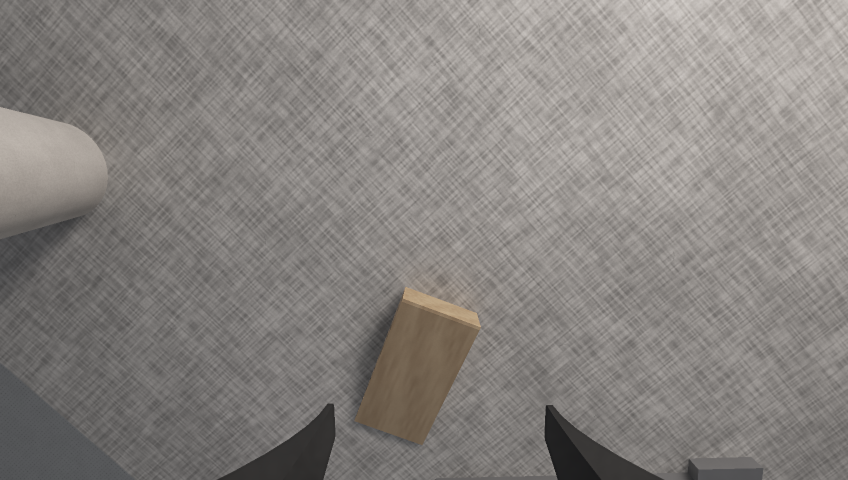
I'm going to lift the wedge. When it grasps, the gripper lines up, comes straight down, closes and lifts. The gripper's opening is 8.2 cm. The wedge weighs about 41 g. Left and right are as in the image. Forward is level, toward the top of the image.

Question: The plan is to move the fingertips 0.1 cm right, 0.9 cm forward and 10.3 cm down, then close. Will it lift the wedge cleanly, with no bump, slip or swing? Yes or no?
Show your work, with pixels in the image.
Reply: Open fingertips: [373, 308] and [504, 308]
Their height above the table: 0.9 cm
Way in: clear.
The fingers overlap it by 1.6 cm from their tips.
Width at the pads: 5.3 cm
Once gripped, the pads press on it about 10° from head-on.
Weight: about 41 g
Center of mass: [420, 355], 3.2 cm horizontally from the middle of where it's gripped
The pads can hold that.
Answer: Yes

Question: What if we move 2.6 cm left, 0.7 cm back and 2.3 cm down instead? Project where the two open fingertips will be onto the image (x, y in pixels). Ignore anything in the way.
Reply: [288, 401] and [471, 402]
